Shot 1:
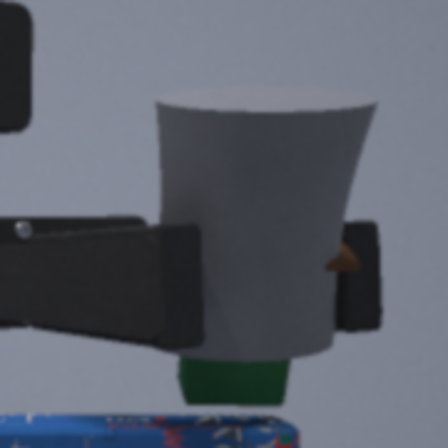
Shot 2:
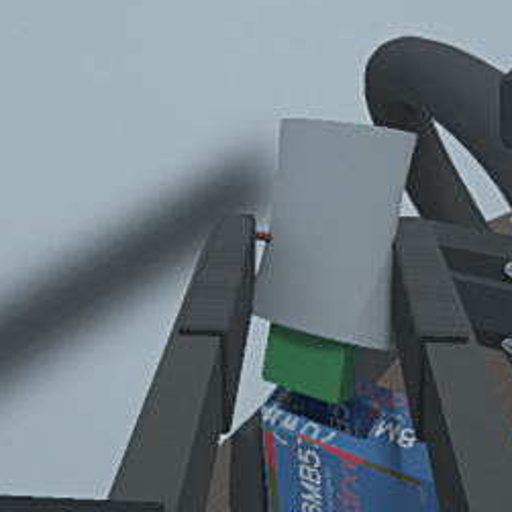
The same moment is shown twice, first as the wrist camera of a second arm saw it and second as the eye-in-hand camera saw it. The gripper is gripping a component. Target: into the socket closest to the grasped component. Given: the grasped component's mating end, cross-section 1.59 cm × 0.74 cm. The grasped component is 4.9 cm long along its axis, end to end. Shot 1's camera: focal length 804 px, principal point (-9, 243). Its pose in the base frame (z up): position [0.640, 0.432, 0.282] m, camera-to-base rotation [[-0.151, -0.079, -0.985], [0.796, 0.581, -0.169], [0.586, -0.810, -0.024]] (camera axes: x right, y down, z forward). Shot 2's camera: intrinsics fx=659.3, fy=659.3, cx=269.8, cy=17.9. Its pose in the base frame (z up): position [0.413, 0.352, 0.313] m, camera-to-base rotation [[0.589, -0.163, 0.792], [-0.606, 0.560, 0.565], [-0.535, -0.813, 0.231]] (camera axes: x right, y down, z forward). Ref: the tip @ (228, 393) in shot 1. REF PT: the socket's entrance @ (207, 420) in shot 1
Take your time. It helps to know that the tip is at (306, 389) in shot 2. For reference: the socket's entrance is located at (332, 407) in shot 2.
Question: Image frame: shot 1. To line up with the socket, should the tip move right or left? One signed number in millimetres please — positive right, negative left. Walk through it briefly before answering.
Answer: Tip at (228, 393), socket at (207, 420)
Gap along the axis ≈ 4.0 mm
Pushed straight in, it lands at (229, 418)
Its miss has a component of 22.2 px right
Scale that way ≈ 6.4 px/mm
Offset = 22.2 / 6.4 = 3.5 mm
Final answer: -3.5
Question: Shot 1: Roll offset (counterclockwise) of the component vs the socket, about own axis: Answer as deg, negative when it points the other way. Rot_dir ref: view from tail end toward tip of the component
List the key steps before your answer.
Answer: Across its tip, its midline runs from (182, 392) to (275, 393)
Matched to the socket, that would run from (182, 392) to (275, 393)
So it's rolled about 0°
Final answer: 0
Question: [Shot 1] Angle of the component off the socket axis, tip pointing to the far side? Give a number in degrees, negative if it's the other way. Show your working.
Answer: If it were straight, the component would be seen about 84° from end-on
It's seen about 56° from end-on
Its tail end leans 84 - 56 = 28° to the near side, so its tip points to the far side
Final answer: 28
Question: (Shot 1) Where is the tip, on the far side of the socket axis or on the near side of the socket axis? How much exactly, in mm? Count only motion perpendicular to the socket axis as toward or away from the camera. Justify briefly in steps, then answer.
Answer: Shot 1: tip at (228, 393), socket at (207, 420)
Shot 2: tip at (306, 389), socket at (332, 407)
Let g be the gap along the axis, d the offset away from shot 1's camera, and s the offset to the right in shot 1
s ≈ 3.5 mm
In shot 1 it looks 4.4 mm out along the axis: 0.99 g + 0.13 d = 4.4
In shot 2 it looks -4.7 mm across the axis (right is positive): -0.64 d - 0.76 s = -4.7
Solving: g = 4.0 mm, d = 3.2 mm
Final answer: far side, 3.2 mm
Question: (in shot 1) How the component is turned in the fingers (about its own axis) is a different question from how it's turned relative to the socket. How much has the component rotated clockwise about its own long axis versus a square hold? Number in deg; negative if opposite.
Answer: 25
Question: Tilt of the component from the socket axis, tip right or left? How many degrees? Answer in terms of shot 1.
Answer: left, 7°
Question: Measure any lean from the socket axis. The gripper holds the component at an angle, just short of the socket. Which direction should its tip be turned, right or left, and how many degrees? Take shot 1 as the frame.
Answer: Right, 7 degrees
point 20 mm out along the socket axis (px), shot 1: (203, 295)
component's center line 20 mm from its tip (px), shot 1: (242, 285)
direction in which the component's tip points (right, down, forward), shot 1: [0.02, 0.91, 0.42]
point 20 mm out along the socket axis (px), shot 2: (326, 308)
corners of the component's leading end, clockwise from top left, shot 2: (262, 379), (279, 376), (350, 399), (335, 404)
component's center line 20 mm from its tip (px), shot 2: (323, 275)
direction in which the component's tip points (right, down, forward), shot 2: [-0.18, 0.94, -0.29]
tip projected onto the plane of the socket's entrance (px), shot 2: (307, 408)
